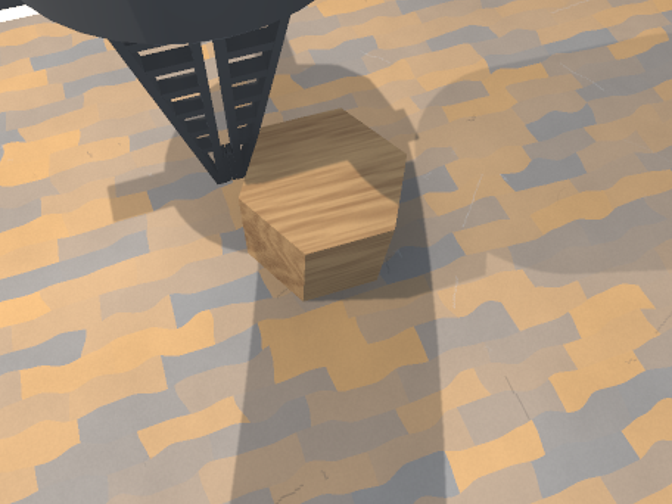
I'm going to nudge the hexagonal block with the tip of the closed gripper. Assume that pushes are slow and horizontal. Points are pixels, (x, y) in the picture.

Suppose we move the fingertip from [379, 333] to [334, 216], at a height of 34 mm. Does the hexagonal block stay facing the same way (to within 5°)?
Yes

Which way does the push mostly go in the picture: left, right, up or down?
up
